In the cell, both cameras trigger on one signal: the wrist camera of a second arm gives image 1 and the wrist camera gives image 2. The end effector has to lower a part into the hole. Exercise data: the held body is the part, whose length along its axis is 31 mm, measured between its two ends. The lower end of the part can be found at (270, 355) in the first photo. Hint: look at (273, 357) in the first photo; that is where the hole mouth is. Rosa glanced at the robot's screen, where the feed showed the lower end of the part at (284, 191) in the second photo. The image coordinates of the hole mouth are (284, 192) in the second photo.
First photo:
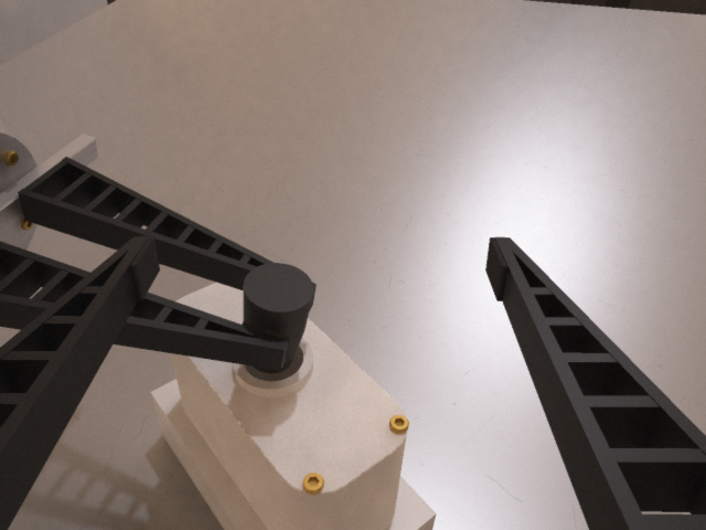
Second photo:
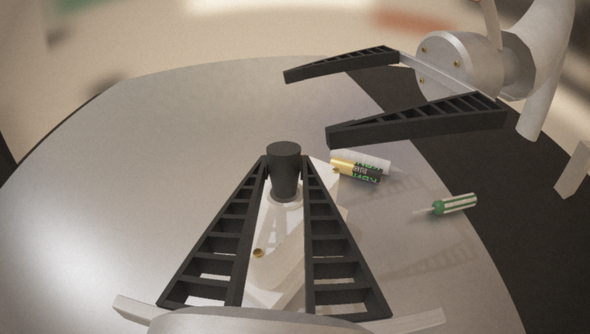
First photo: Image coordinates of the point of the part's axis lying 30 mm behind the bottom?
(278, 288)

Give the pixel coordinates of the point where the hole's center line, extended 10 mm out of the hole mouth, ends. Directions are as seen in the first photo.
(271, 335)

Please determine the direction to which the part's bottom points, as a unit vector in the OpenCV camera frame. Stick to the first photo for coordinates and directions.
[-0.16, 0.74, 0.66]

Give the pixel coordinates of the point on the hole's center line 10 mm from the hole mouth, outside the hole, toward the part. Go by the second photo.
(284, 180)

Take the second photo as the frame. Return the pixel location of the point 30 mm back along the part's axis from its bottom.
(283, 149)

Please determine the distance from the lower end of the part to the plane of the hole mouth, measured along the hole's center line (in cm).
0.12 cm

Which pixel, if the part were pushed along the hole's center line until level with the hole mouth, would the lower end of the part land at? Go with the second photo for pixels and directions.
(285, 193)

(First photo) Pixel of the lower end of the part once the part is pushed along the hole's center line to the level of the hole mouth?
(270, 357)

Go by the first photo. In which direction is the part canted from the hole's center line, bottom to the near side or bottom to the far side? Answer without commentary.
far side

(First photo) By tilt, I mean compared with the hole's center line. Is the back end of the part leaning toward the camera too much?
Yes

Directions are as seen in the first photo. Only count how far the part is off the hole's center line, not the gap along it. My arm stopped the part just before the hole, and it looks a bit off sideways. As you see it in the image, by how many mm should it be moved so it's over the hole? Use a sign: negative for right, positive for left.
-0.8 mm

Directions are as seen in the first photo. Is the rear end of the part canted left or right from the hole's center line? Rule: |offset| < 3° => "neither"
right

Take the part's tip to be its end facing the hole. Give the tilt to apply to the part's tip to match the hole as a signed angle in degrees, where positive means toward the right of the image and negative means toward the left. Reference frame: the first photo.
+7°

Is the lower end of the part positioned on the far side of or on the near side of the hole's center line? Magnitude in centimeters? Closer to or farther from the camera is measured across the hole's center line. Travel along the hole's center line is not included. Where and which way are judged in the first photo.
far side, 0.02 cm

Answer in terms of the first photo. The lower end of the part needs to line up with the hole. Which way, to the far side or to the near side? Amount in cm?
near side, 0.02 cm

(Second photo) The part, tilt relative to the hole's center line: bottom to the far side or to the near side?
near side

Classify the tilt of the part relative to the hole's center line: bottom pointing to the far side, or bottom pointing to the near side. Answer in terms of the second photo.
near side

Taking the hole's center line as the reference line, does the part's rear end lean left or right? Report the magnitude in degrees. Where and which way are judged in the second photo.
right, 1°
